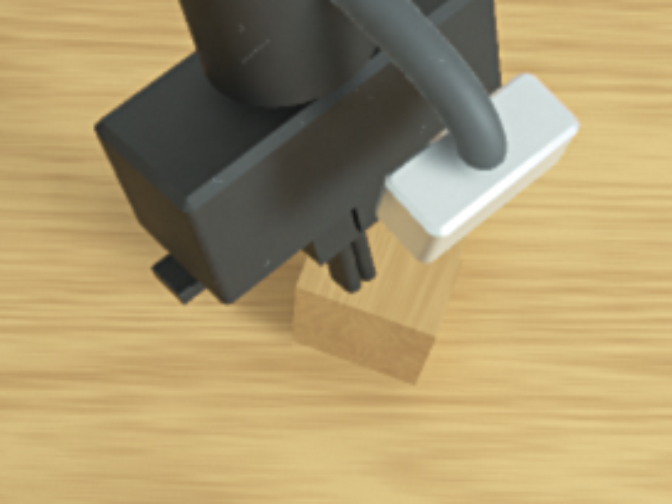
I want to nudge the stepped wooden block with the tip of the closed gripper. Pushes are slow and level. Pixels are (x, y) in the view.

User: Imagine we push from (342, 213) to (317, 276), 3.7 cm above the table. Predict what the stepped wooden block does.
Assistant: It slides, and turns counterclockwise by about 25° (seen from above).
